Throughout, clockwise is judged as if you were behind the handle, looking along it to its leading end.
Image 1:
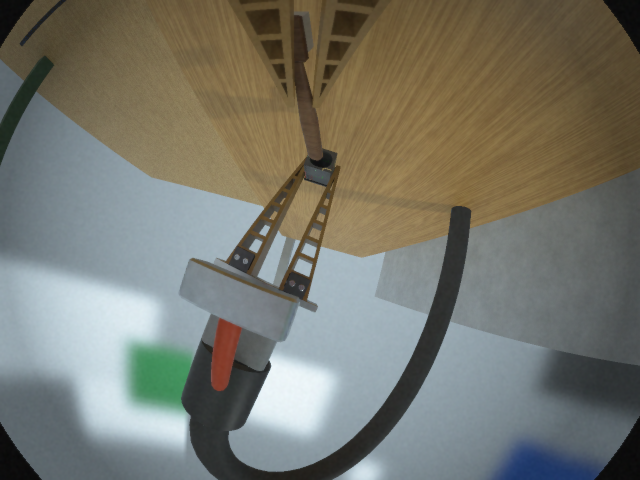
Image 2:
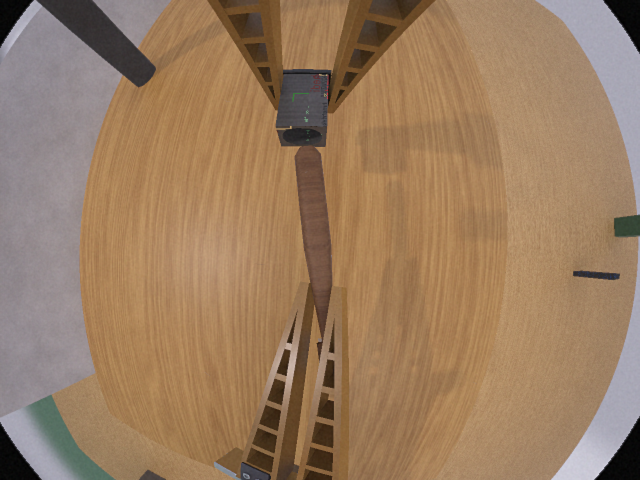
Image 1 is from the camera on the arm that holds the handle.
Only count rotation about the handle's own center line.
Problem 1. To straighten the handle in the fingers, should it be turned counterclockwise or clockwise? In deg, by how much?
Counterclockwise, 23°
